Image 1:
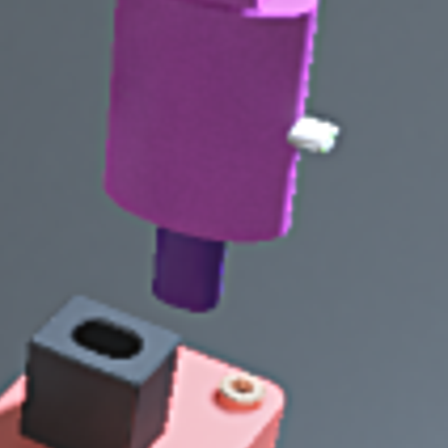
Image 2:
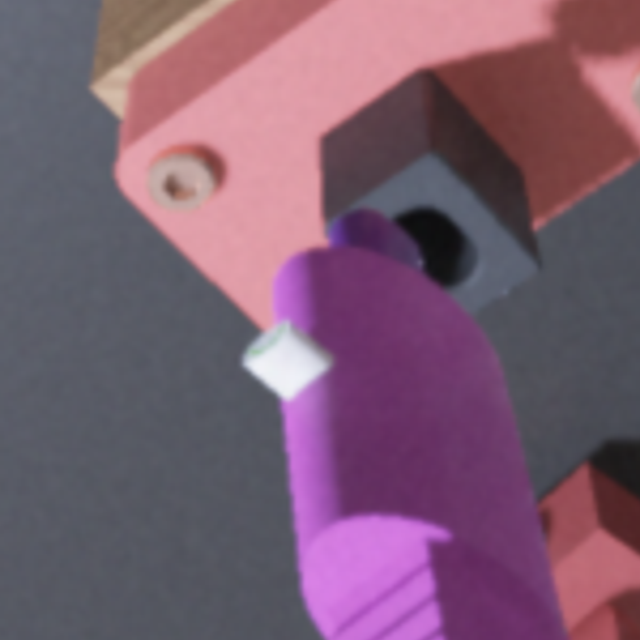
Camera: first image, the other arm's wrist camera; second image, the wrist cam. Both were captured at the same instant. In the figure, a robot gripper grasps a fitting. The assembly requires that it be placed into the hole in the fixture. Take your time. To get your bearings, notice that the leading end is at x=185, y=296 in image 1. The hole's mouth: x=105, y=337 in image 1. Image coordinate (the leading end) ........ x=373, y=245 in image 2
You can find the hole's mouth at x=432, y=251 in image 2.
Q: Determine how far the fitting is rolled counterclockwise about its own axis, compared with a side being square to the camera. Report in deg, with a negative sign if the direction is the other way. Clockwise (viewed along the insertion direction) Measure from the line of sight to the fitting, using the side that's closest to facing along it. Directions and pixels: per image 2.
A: +32
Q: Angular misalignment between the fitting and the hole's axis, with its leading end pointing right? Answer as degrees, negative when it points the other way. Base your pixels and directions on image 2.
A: -3
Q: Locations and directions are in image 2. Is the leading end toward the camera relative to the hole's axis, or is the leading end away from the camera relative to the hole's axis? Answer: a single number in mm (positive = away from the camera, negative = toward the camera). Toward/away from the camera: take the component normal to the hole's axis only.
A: -9
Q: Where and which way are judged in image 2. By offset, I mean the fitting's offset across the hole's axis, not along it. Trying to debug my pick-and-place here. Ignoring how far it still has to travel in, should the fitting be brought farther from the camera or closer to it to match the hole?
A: Farther
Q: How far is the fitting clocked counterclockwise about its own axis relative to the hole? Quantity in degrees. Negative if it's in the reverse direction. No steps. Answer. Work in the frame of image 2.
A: +3
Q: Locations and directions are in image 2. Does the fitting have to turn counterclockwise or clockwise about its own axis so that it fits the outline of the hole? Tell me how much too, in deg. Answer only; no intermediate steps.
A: clockwise, 3°
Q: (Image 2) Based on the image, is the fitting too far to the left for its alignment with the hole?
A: Yes
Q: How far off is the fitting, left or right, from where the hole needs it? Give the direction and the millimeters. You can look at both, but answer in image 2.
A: 5 mm left
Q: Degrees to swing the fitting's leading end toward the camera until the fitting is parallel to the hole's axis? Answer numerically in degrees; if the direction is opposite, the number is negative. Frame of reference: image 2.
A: -1
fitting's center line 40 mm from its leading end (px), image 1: x=212, y=19
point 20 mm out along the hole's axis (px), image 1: x=123, y=212
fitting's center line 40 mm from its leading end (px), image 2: x=433, y=575
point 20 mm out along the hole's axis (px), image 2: x=449, y=387
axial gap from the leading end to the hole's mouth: 12 mm
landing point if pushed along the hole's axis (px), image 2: x=367, y=172
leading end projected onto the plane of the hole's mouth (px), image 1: x=174, y=368
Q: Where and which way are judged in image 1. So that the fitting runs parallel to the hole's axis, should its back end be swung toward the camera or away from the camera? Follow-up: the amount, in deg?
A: away, 1°
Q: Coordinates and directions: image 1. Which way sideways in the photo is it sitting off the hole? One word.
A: right
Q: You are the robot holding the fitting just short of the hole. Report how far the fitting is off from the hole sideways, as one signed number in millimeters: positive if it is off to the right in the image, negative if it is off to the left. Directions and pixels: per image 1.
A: +9 mm
